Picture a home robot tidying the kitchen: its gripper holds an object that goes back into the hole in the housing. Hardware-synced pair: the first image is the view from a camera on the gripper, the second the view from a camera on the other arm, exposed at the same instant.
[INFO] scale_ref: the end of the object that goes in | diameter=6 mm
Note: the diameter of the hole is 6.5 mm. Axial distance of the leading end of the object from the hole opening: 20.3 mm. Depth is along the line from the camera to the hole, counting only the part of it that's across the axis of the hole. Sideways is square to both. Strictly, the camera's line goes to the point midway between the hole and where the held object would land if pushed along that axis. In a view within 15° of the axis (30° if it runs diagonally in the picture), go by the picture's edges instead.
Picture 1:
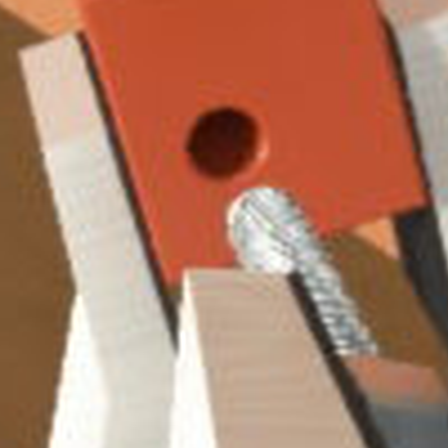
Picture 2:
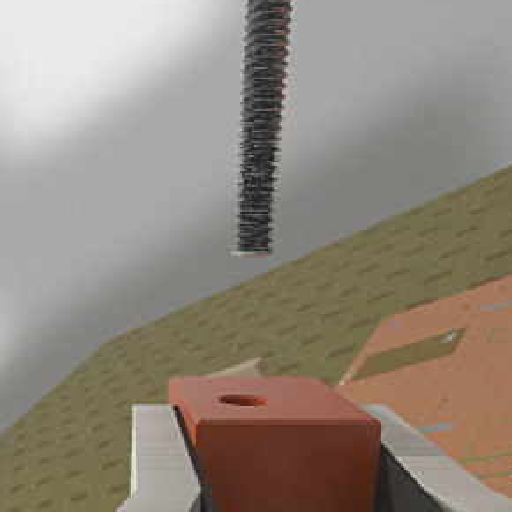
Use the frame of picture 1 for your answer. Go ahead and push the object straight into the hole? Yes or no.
Yes. It's lined up and straight, so slide it straight in.
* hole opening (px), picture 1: (226, 145)
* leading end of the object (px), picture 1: (263, 220)
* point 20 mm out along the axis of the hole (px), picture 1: (263, 221)
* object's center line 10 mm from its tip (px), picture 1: (285, 265)
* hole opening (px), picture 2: (243, 400)
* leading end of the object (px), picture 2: (252, 255)
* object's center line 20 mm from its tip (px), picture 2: (262, 98)
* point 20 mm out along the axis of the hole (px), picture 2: (252, 258)
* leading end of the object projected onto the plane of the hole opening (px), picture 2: (243, 399)
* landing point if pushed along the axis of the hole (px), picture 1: (225, 142)
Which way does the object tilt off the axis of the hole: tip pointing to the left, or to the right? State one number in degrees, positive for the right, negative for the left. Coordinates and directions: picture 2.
0
